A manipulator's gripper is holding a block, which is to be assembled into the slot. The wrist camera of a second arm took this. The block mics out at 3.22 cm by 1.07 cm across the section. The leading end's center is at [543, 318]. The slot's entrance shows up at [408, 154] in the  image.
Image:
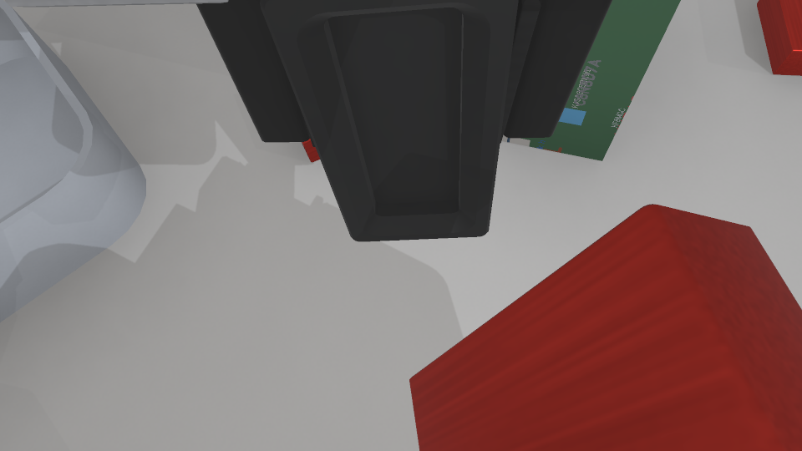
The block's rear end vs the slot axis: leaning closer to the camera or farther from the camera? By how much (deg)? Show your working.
If it were straight, the block would be seen about 73° from end-on
It's seen about 70° from end-on
Its rear end leans 73 - 70 = 3° closer to the camera, so its leading end points farther from the camera
Final answer: 3° closer

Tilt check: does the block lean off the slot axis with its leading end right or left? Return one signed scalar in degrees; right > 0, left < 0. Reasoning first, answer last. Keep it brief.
Leading end at [543, 318]
10 mm back along its center line: [582, 441]
If it were straight, that would be at [561, 444]
The difference has a component of 19.7 px right
At about 13.54 px/mm, that's 19.7 / 13.54 = 1.5 mm
Its rear end leans asin(1.5 / 10) = 9° that way, so its leading end points left
Final answer: -9

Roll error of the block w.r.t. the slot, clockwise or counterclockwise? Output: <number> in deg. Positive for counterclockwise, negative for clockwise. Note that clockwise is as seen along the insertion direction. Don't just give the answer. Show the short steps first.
Across its leading end, its midline runs from [449, 380] to [705, 213]
Matched to the slot, that would run from [524, 373] to [581, 215]
So it's rolled about 32° clockwise
Final answer: -32
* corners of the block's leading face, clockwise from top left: [406, 379], [648, 200], [754, 225], [489, 380]
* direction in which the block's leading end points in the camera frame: [-0.14, -0.83, 0.55]
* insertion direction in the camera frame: [0.00, -0.88, 0.48]
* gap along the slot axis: 18.7 mm
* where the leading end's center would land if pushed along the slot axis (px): [519, 145]
